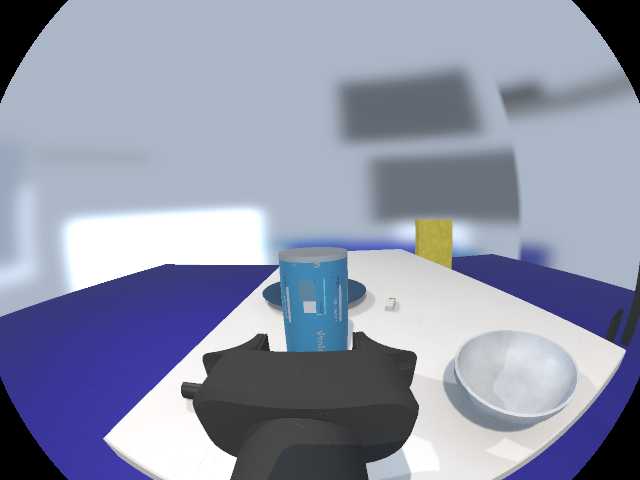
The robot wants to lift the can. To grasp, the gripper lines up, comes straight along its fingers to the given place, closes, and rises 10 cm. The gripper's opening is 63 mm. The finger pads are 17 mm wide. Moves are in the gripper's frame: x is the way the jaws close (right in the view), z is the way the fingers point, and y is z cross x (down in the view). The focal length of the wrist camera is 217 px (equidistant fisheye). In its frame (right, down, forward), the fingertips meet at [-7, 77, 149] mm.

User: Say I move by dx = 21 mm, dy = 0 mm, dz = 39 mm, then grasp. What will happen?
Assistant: A finger hits the can on the way in.
